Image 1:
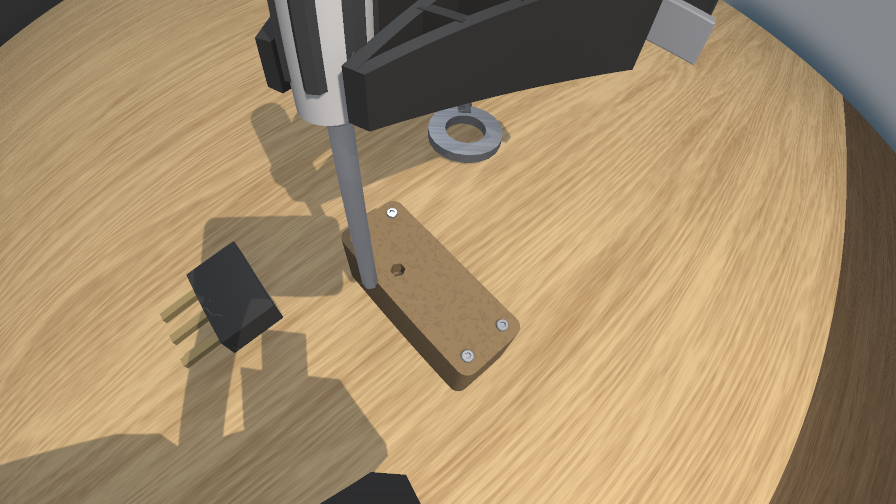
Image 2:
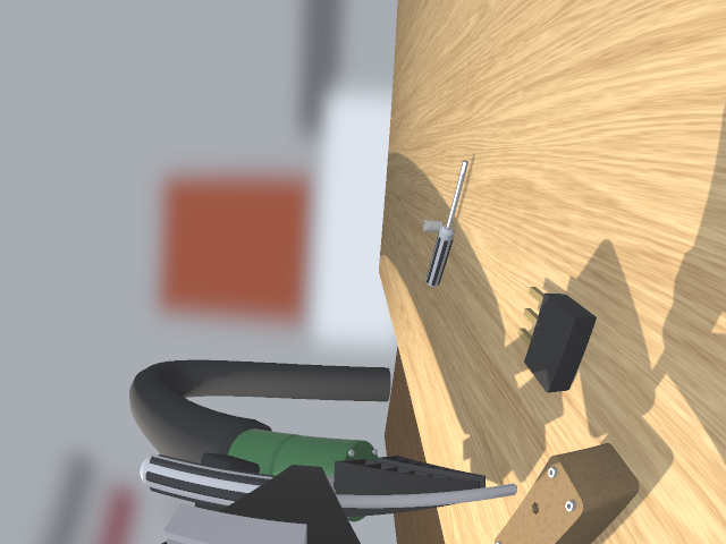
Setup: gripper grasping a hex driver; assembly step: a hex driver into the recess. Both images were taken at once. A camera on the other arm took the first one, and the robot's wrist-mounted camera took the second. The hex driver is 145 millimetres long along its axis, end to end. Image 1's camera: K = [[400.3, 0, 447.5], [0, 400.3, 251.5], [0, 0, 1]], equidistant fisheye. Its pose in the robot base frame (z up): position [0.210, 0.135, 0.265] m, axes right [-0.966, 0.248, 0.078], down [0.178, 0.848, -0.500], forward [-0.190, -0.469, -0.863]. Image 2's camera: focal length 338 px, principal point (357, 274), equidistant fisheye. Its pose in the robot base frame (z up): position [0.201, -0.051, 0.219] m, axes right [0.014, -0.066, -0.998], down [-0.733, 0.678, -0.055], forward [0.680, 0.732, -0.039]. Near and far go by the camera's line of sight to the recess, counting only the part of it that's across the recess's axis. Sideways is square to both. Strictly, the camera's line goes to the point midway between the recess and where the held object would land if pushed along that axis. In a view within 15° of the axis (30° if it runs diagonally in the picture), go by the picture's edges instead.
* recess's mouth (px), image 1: (397, 269)
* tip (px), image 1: (370, 283)
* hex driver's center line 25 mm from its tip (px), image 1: (361, 242)
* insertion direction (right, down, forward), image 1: [-0.08, 0.50, 0.86]
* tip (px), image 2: (515, 489)
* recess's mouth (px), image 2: (535, 508)
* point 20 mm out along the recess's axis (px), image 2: (488, 517)
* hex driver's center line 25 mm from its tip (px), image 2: (456, 497)
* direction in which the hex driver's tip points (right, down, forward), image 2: [1.00, 0.06, 0.04]
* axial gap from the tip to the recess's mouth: 4.9 mm
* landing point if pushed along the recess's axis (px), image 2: (525, 487)
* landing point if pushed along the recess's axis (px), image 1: (371, 289)

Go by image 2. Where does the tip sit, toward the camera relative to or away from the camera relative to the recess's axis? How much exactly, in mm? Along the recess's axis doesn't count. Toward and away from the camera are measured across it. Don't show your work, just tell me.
5.8 mm away

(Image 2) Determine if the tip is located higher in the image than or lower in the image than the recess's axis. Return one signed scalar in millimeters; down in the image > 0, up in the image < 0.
-9.7

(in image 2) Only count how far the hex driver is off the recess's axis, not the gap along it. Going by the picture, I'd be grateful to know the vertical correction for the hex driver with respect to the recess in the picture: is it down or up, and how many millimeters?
Down, 9.7 mm

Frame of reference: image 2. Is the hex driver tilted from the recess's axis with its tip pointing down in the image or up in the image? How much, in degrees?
0 degrees

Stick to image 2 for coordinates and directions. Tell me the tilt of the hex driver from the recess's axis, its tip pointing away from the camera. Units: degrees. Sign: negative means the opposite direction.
0
